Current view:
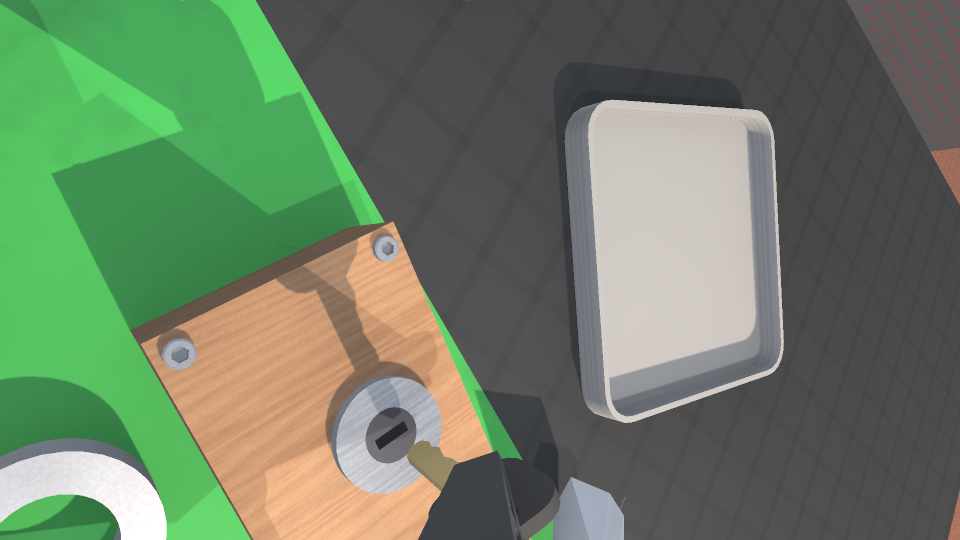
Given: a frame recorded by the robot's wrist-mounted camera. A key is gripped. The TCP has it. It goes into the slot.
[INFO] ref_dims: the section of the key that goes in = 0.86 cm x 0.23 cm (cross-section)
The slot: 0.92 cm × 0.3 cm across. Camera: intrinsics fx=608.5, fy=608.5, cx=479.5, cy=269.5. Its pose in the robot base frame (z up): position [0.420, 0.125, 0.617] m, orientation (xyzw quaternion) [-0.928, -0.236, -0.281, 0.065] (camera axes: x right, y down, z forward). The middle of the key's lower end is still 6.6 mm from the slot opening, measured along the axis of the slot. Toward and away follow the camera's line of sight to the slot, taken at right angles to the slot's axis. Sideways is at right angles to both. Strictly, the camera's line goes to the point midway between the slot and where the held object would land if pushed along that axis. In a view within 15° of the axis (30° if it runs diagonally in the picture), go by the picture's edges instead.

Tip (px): [418, 446]
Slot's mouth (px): [391, 435]
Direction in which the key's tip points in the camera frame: [-0.48, -0.06, 0.88]
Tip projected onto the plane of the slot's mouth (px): [406, 440]
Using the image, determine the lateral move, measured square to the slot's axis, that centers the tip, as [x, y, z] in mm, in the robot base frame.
[-4.8, -0.2, 0.0]
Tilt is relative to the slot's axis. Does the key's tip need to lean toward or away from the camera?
It needs to lean toward the camera.
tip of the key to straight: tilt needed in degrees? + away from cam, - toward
-2.7°
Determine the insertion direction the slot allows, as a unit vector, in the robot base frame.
[0.00, 0.00, -1.00]
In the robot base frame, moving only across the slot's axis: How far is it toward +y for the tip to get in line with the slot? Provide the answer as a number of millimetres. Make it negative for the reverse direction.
-0.2
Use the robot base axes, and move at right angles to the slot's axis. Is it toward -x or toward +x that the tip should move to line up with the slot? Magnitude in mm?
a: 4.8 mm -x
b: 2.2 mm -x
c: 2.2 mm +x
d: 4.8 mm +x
a
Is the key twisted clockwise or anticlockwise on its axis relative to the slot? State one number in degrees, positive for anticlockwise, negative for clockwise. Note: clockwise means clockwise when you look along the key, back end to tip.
-1.4
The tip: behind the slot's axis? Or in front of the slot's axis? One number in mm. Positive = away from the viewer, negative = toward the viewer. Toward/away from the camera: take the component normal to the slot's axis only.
4.7
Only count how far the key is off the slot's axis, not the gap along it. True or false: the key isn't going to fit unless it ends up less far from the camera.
True
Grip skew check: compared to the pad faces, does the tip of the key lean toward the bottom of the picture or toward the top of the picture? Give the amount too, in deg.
Up, 1.5°
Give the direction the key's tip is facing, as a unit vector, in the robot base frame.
[0.05, 0.08, -1.00]
